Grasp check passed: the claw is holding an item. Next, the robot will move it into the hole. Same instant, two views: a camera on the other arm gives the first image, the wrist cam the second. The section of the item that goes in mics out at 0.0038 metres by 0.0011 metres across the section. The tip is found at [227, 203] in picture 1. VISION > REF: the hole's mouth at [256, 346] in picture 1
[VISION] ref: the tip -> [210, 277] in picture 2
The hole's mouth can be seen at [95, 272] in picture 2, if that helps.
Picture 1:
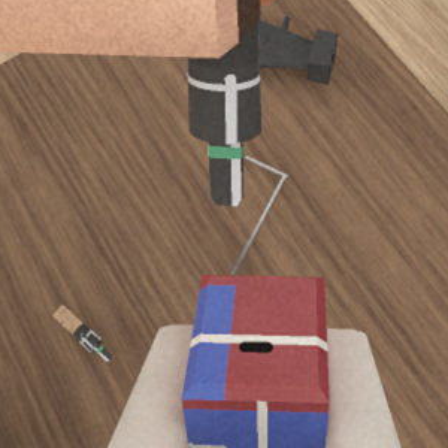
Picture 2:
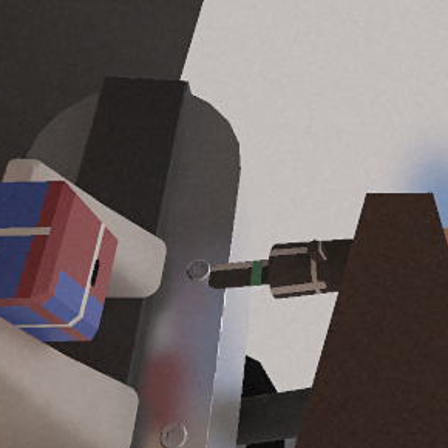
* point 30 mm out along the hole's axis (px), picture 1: [251, 160]
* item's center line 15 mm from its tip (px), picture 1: [224, 83]
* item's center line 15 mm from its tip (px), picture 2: [313, 267]
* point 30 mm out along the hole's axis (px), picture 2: [294, 267]
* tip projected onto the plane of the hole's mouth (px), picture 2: [74, 280]
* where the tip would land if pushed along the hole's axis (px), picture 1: [232, 311]

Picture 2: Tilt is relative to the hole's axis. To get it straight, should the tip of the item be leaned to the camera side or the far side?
Lean it 8° to the camera side.

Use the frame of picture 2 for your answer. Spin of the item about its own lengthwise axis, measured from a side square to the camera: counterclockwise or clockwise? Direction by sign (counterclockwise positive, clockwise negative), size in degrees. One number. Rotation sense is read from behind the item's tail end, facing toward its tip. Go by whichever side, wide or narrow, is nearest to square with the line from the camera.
-28

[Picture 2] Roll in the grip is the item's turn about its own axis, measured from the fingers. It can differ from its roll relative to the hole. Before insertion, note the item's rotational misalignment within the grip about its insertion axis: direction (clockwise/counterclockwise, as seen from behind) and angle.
Counterclockwise, 16°

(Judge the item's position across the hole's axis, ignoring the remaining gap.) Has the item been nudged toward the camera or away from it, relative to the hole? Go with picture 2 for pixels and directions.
Toward it

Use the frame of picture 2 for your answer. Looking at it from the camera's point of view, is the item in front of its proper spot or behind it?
front

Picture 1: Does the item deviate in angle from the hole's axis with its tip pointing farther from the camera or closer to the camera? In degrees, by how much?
closer, 9°

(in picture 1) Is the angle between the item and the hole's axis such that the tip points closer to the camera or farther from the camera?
closer
